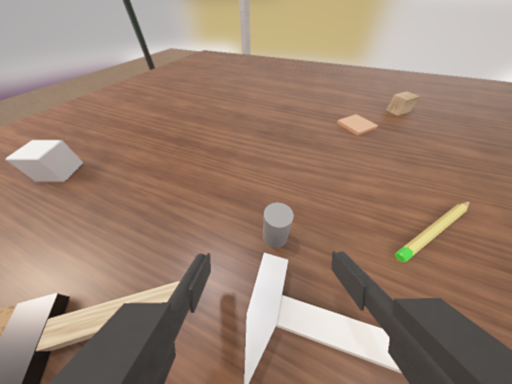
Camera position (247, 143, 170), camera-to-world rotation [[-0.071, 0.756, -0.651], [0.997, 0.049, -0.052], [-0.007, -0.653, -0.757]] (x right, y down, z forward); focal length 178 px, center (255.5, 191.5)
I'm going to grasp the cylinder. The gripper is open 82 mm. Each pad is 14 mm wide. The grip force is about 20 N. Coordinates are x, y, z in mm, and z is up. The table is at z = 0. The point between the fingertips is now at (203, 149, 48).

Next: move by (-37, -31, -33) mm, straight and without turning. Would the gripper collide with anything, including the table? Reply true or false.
true
